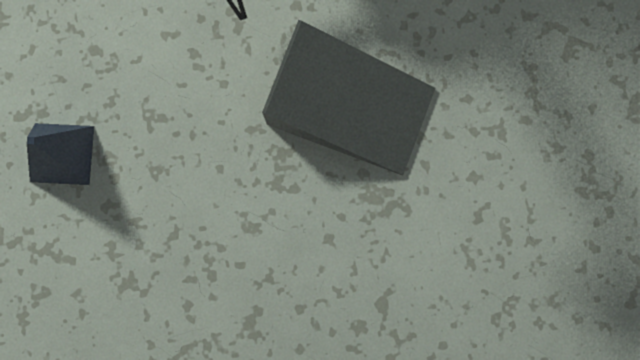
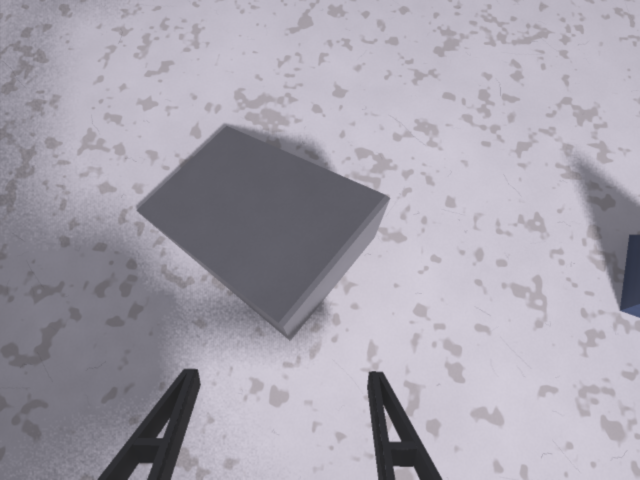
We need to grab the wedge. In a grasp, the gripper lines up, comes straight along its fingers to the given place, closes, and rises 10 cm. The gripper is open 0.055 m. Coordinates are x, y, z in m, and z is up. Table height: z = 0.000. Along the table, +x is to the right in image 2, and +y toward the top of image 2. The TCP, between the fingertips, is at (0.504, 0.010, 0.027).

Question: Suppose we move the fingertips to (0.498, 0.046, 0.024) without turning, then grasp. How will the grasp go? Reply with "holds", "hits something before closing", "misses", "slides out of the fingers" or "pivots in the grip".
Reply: slides out of the fingers

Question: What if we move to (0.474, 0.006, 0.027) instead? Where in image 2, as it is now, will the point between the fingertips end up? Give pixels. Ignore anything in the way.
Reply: (188, 390)

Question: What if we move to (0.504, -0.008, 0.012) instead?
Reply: (285, 432)

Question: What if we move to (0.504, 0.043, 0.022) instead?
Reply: (287, 282)

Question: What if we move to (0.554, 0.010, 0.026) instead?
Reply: (435, 378)

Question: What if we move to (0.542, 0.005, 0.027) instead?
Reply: (400, 394)
